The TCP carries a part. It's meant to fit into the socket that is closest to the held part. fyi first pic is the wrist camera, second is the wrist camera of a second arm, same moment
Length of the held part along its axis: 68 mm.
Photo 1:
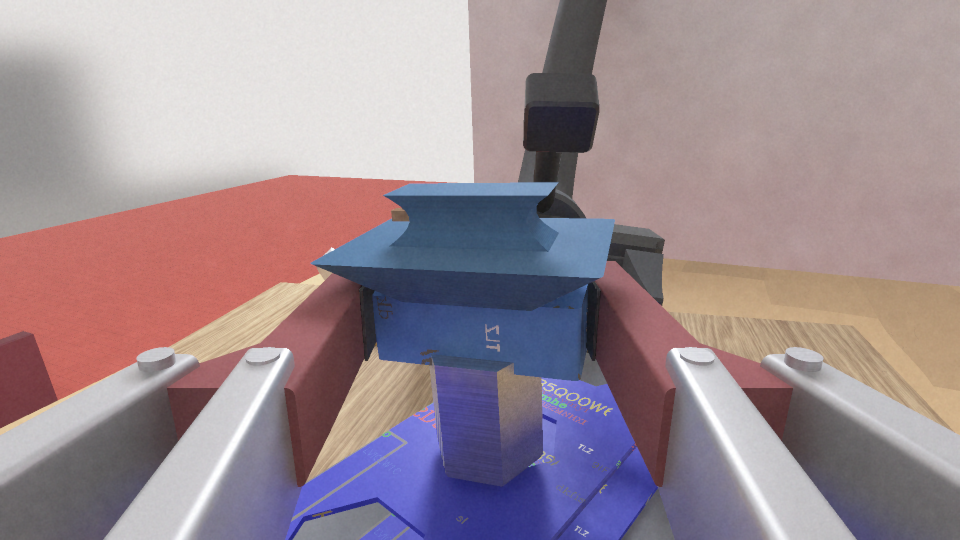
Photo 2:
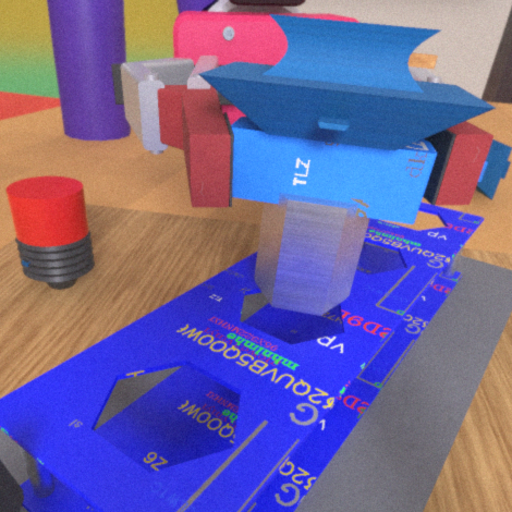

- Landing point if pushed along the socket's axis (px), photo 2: (299, 295)
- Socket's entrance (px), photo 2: (291, 310)
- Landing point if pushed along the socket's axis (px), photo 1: (488, 454)
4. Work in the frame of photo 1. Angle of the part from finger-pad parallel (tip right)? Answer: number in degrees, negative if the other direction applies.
3
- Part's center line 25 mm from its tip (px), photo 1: (483, 364)
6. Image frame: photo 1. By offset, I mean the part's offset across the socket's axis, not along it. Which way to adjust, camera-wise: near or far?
Far.
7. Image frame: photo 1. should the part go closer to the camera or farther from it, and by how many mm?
farther from the camera, 8 mm
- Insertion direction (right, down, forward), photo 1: [0.03, 0.94, 0.34]
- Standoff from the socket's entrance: 2 mm
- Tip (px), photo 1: (488, 449)
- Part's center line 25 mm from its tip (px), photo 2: (315, 211)
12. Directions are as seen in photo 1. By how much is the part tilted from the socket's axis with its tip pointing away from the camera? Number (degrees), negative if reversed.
0
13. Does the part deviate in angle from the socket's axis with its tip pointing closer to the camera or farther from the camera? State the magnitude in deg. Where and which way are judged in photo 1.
0 degrees
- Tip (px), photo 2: (300, 291)
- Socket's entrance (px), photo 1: (502, 433)
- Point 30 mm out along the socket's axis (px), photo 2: (307, 209)
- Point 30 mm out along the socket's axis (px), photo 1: (500, 335)
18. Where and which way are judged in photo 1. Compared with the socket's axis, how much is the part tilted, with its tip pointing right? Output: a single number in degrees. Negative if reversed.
2
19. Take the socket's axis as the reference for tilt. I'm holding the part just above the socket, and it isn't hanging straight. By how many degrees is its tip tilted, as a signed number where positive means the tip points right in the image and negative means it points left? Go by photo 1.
2°
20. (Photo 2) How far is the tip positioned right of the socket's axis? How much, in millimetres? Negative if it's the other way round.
1
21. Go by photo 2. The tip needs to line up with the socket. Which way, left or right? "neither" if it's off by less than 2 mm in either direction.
neither
